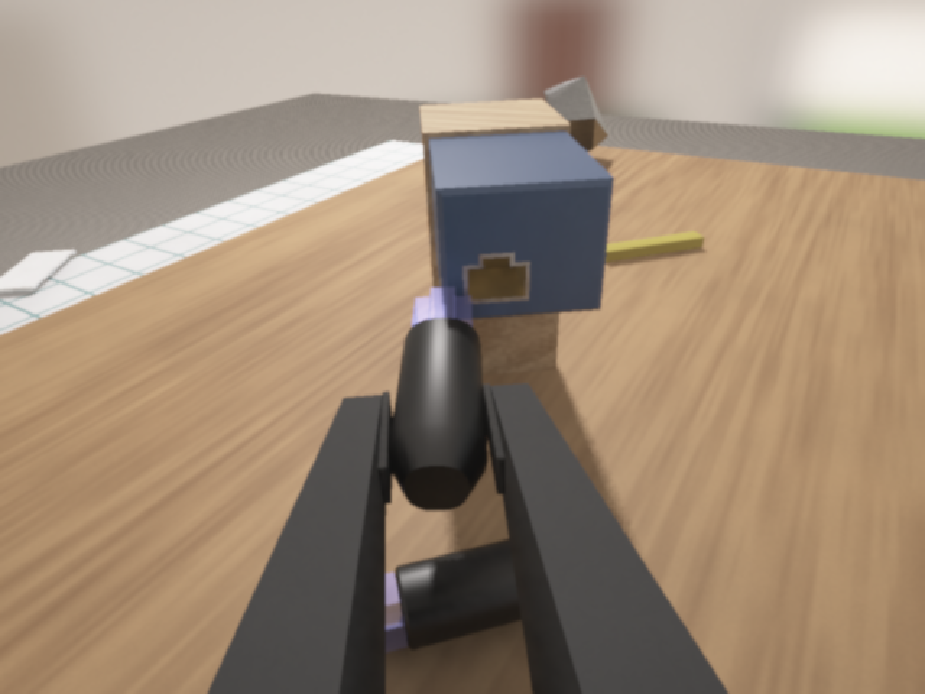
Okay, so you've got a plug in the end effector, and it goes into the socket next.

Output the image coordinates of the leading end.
x=444, y=310

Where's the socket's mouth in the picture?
x=496, y=283

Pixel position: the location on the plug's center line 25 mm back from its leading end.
x=441, y=378

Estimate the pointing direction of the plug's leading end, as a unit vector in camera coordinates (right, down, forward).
[-0.01, -0.53, 0.85]

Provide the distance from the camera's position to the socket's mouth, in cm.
12.3 cm

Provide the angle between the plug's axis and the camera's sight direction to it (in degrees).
29

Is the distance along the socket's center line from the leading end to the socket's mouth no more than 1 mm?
Yes

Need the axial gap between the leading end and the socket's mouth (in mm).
1

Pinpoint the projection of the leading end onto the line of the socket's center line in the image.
x=497, y=284

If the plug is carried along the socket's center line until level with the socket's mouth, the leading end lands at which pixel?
x=444, y=308

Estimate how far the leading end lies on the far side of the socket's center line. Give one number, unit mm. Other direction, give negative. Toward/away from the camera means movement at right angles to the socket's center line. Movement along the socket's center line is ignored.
3

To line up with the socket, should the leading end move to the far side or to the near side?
Near side

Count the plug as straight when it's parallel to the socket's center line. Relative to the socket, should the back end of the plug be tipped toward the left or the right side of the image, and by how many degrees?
Toward the right side, 4 degrees

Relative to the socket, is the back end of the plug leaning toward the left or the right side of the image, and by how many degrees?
Toward the left side, 4 degrees
